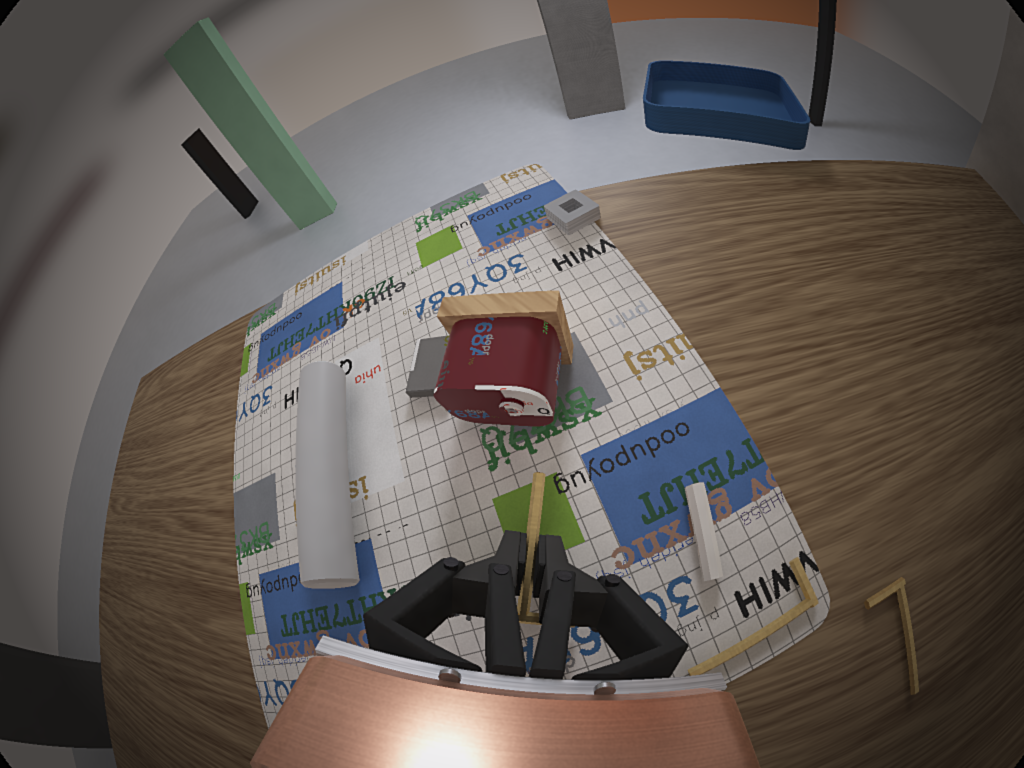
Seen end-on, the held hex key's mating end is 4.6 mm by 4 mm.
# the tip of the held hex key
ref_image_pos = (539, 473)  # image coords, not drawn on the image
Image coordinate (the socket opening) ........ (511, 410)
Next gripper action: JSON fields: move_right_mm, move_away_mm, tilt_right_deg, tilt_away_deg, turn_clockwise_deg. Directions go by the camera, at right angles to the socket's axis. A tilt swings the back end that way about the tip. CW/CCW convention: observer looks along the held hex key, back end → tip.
{"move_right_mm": -14.2, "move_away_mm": -8.1, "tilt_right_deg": -2, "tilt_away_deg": -2, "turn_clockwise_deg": -17}
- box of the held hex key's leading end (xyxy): [533, 471, 545, 474]
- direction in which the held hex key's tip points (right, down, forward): [0.12, -0.91, 0.40]
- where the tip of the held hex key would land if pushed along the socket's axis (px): (546, 424)
